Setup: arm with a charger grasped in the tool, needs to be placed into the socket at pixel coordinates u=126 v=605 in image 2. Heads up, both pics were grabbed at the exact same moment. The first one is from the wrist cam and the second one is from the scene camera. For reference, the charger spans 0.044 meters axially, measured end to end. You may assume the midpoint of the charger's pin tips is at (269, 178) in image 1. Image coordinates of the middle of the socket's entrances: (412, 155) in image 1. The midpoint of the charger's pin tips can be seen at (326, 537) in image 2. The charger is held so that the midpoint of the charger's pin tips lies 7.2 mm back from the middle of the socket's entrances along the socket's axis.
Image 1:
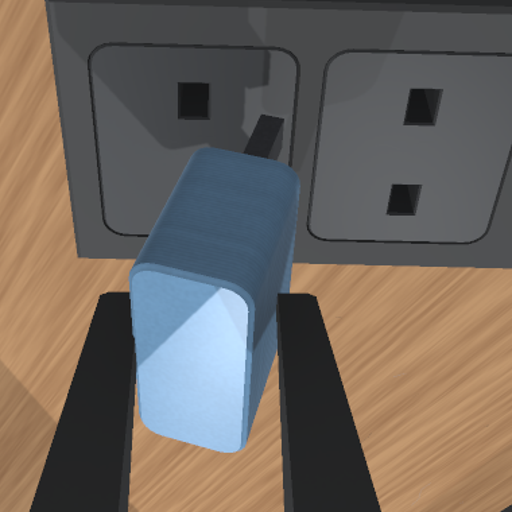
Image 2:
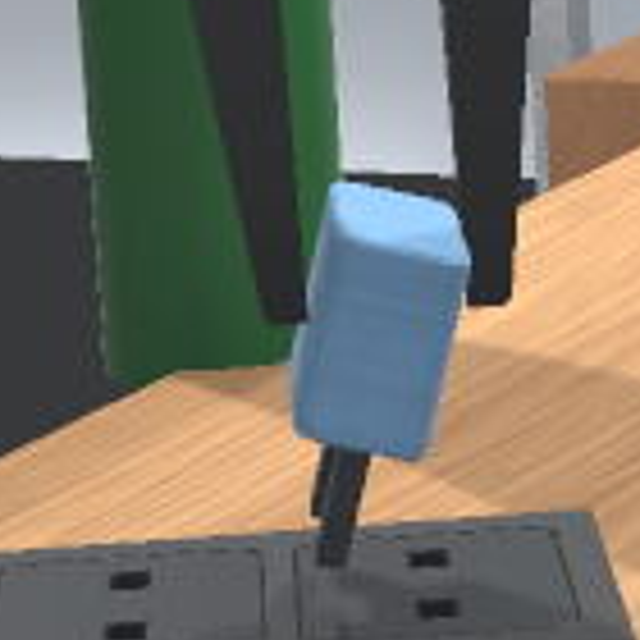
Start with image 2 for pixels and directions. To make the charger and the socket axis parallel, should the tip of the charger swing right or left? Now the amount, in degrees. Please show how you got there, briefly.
Tip at (326, 537)
30 mm back along its center line: (376, 320)
If it were straight, that would be at (311, 316)
The difference has a component of 64.1 px right
At about 7.69 px/mm, that's 64.1 / 7.69 = 8.3 mm
Its back end leans asin(8.3 / 30) = 16° that way, so its tip points left
=> right, 16 deg
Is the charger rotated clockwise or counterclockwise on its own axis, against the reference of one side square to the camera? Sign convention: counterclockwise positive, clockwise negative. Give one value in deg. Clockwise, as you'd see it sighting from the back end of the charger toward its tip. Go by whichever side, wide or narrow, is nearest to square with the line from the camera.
5
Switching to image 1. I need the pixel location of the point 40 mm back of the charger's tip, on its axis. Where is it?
(198, 349)
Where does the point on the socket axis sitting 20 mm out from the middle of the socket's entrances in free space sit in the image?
(430, 231)
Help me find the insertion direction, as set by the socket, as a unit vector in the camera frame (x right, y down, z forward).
[0.01, -0.66, 0.75]
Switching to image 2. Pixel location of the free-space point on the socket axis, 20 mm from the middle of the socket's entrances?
(115, 458)
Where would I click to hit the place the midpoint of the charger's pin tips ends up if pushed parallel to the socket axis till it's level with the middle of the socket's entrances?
(329, 589)
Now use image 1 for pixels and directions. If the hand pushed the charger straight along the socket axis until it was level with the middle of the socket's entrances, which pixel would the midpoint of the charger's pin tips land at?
(268, 153)
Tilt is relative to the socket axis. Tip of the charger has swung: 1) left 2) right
2
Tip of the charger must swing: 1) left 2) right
1
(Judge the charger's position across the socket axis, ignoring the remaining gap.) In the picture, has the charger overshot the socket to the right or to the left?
It has overshot to the left.
